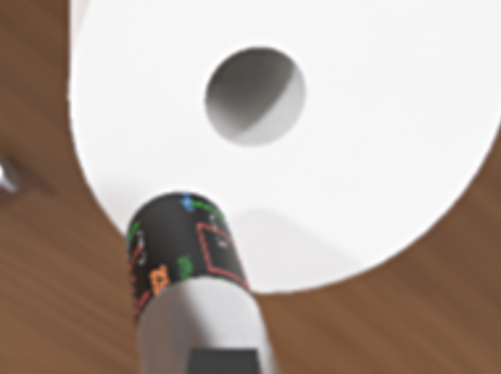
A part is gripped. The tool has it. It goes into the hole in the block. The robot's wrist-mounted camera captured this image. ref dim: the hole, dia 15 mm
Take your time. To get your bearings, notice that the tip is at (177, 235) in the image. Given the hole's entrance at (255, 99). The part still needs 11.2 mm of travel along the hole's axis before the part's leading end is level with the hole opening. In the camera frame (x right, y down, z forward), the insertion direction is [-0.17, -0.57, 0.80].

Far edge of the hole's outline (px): (269, 144)
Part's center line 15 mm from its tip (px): (192, 298)
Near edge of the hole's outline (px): (240, 49)
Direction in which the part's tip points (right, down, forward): [-0.17, -0.57, 0.80]
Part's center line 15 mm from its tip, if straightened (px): (192, 298)
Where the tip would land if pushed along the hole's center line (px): (169, 197)
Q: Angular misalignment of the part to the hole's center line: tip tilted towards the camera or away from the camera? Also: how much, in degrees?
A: 0°
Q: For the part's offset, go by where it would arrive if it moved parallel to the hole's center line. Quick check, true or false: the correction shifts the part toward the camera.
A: True
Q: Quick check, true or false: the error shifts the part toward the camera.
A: False
